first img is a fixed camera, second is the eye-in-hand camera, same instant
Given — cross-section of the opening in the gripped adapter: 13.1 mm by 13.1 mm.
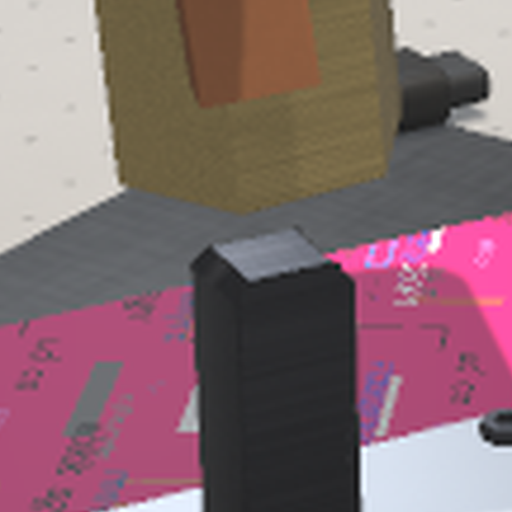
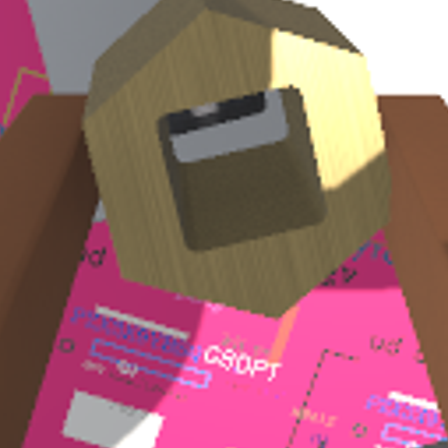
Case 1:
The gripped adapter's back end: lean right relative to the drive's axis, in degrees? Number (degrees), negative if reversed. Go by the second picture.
1
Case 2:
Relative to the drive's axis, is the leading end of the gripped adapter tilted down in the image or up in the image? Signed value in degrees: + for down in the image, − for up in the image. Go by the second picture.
-4
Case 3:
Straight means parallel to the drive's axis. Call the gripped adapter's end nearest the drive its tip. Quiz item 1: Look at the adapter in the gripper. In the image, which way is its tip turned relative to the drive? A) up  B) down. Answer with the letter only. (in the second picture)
A
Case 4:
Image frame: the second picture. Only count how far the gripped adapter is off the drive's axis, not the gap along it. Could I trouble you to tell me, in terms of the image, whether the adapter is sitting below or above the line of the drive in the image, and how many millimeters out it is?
Below, 0.7 mm
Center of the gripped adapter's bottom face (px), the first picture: (262, 149)
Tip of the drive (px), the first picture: (271, 254)
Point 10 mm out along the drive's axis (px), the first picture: (268, 162)
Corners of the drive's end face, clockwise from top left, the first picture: (201, 246), (298, 224), (343, 263), (244, 285)
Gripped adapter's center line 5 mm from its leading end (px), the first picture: (257, 102)
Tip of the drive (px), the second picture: (206, 77)
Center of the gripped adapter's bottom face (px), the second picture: (221, 96)
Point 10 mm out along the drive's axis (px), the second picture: (208, 88)
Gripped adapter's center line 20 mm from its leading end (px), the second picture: (234, 139)
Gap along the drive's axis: 12.0 mm
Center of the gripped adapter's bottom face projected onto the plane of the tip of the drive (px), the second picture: (217, 82)
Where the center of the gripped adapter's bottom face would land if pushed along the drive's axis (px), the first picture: (267, 260)
